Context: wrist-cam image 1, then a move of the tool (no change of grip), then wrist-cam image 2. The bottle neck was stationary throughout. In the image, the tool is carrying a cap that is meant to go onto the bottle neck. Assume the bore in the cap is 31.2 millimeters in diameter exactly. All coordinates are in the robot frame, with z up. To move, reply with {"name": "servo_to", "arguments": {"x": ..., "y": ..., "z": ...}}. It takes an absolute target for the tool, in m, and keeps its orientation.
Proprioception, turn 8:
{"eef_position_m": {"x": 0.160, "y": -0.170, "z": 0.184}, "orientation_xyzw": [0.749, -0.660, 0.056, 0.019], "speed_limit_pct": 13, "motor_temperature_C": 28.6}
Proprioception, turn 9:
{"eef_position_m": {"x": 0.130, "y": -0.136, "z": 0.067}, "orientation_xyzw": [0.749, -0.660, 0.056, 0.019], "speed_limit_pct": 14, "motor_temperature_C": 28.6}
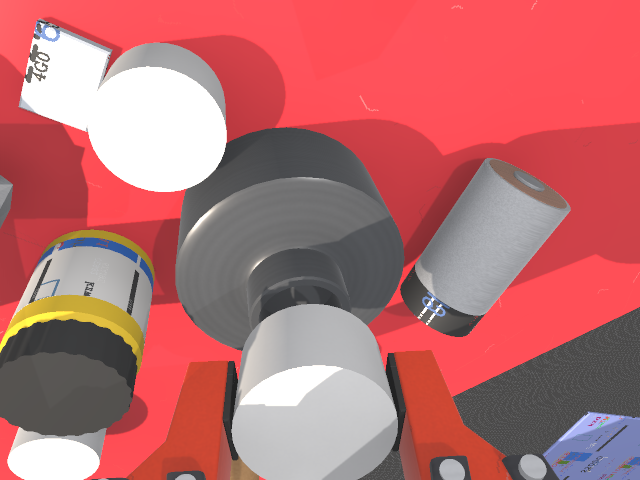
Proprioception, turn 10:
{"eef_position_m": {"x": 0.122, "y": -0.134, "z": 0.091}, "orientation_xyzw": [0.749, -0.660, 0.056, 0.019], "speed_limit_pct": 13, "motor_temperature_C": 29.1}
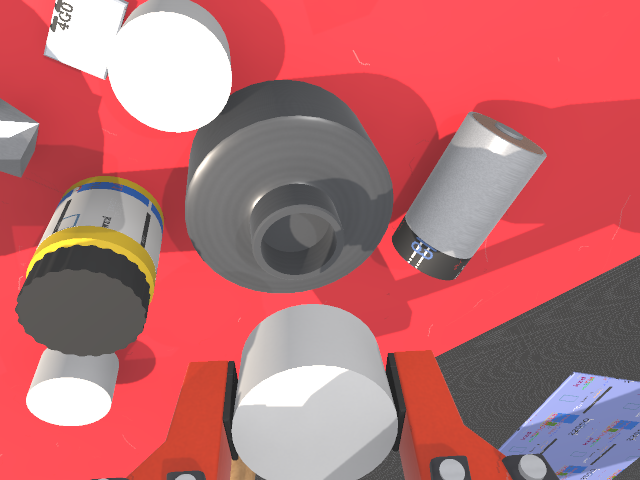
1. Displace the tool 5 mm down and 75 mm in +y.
{"name": "servo_to", "arguments": {"x": 0.122, "y": -0.059, "z": 0.086}}
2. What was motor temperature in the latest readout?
29.1 C
